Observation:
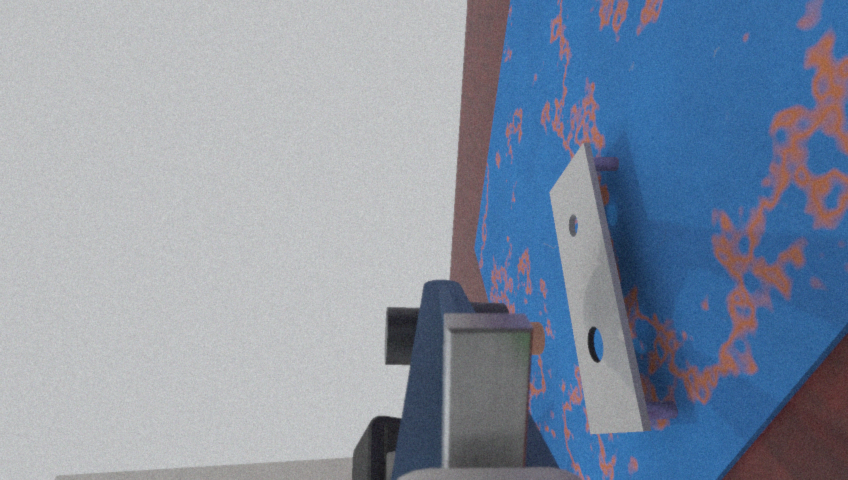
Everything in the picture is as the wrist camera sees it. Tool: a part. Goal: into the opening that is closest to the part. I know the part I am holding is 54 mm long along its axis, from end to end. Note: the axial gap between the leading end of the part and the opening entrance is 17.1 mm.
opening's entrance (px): (595, 344)
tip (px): (539, 338)
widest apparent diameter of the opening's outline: 37 px
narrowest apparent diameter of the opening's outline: 15 px
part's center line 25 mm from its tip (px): (469, 337)
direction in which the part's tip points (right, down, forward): [0.99, 0.04, 0.11]
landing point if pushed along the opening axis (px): (586, 336)
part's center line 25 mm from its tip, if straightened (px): (469, 341)
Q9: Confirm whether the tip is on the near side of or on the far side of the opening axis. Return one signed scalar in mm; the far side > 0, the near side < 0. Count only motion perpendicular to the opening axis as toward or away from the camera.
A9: 6.3
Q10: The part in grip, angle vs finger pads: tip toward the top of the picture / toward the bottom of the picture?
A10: down
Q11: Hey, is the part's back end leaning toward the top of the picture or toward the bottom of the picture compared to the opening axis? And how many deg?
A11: up, 3°
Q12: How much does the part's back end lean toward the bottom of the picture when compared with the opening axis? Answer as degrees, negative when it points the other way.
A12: -3
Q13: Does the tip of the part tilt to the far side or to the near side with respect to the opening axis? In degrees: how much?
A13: far side, 1°
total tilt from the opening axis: 3°
